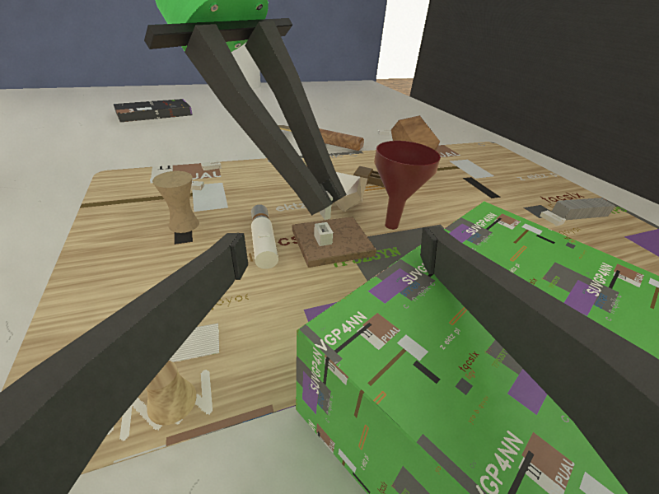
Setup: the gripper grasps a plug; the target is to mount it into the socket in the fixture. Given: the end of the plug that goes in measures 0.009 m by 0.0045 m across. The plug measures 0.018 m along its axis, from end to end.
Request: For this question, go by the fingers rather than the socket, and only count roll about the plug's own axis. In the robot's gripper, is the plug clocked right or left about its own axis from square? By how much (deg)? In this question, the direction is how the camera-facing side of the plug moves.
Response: Can't tell exactly from this view: probably between 44.0° left and 10.0° left. I'd look again from closer, or from another side.
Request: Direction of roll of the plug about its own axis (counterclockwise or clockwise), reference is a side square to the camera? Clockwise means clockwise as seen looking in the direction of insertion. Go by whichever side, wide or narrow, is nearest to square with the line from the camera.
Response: counterclockwise
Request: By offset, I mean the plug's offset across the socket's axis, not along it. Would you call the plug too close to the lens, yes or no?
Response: No
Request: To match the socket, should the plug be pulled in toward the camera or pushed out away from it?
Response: Pulled in
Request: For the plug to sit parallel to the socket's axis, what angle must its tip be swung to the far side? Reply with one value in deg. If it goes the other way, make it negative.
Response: -1.8
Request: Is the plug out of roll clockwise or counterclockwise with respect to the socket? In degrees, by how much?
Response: Can't tell exactly from this view: somewhere between 18.0° clockwise and 16.0° counterclockwise. I'd look again from closer, or from another side.
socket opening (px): [323, 228]
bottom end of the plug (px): [325, 216]
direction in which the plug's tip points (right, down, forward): [-0.06, 0.77, 0.64]
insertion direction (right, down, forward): [-0.07, 0.79, 0.61]
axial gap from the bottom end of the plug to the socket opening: 0.0094 m
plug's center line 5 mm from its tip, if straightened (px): [325, 210]
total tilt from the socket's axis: 1.9°
